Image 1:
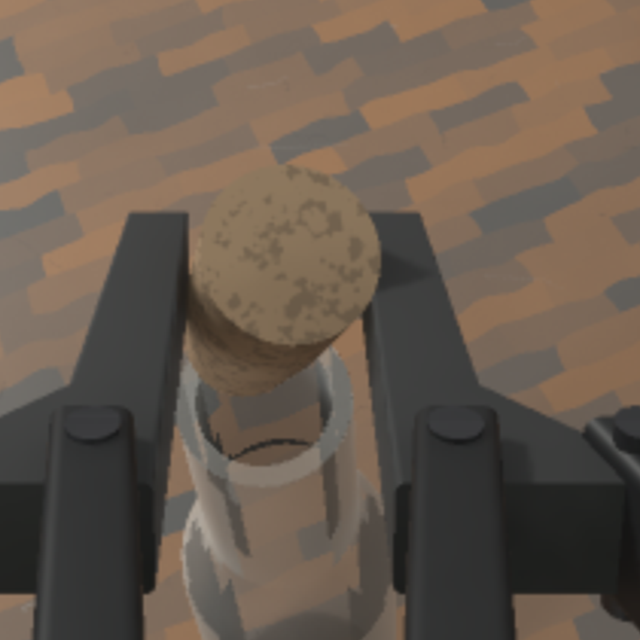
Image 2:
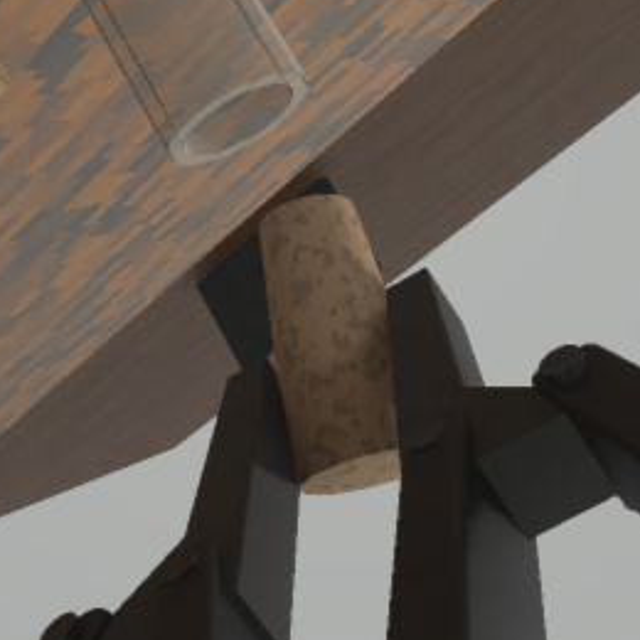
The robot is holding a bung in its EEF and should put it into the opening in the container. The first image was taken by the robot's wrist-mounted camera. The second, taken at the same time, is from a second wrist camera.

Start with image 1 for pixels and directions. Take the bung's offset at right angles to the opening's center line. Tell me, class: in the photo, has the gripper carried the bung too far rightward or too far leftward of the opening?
It has carried it too far leftward.

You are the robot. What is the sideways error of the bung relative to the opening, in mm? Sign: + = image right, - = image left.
-1.4 mm

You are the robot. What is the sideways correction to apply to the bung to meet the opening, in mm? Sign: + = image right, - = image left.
+1.4 mm

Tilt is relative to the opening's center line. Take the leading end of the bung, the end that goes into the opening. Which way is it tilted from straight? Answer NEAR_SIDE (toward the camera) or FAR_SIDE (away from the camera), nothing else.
FAR_SIDE

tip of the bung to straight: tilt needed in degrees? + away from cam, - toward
-15.8°

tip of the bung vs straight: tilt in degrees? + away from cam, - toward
+15.8°

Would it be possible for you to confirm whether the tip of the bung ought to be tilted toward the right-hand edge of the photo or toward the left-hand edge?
It ought to be tilted toward the right-hand edge.

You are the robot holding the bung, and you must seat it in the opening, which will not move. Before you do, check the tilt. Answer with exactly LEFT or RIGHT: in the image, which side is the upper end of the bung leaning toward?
RIGHT
